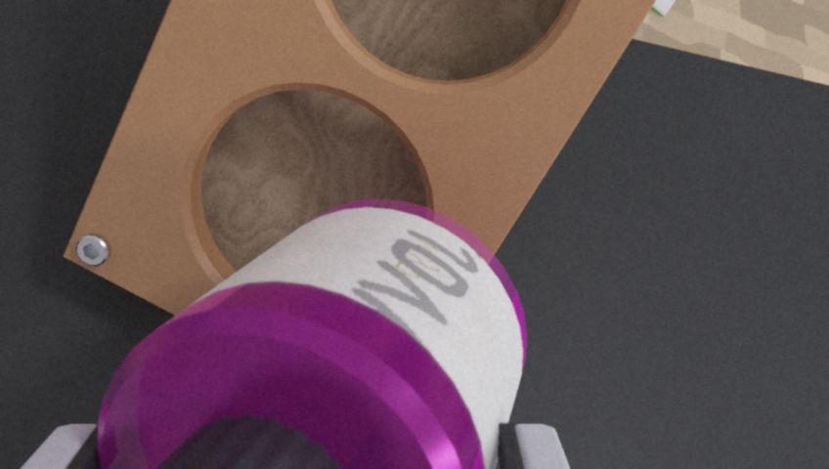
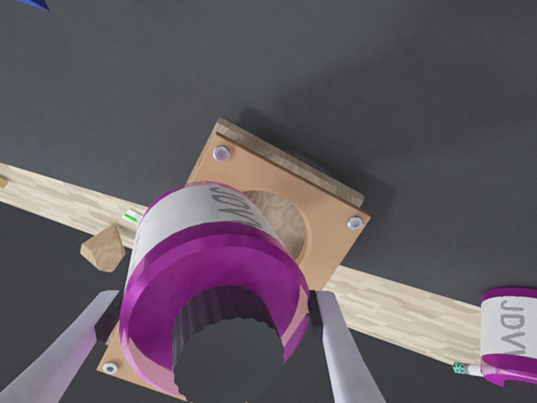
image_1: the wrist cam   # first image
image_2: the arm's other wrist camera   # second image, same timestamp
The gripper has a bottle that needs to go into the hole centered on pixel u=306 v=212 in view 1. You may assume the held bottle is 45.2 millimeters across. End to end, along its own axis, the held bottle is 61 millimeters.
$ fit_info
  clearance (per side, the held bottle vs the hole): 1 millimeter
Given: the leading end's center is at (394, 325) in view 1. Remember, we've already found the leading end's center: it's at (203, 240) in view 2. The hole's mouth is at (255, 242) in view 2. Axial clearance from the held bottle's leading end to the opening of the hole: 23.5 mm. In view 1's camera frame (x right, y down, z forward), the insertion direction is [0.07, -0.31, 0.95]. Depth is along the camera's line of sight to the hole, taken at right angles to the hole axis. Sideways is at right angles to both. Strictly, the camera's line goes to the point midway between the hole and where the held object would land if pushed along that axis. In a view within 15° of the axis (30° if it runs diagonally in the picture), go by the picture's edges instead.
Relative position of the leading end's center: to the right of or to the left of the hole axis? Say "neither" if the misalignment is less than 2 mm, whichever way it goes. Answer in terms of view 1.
right

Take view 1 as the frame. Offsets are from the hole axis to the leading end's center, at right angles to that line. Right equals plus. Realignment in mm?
-22.9 mm

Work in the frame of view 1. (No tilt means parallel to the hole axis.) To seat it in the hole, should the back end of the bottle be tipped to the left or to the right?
right

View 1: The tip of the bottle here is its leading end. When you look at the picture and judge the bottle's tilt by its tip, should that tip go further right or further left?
The tip should go further left.

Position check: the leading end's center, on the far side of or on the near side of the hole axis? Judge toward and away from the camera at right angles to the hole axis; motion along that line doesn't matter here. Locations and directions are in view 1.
far side
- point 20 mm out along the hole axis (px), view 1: (281, 245)
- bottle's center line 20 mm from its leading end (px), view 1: (354, 381)
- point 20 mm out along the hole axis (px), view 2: (257, 265)
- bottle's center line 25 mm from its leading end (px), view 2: (210, 275)
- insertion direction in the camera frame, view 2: [-0.07, -0.32, 0.95]
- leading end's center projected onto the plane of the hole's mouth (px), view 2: (208, 217)
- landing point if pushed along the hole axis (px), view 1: (405, 275)

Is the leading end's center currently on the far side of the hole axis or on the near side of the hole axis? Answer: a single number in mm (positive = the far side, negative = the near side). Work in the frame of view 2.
-10.8

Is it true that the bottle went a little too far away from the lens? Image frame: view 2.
No
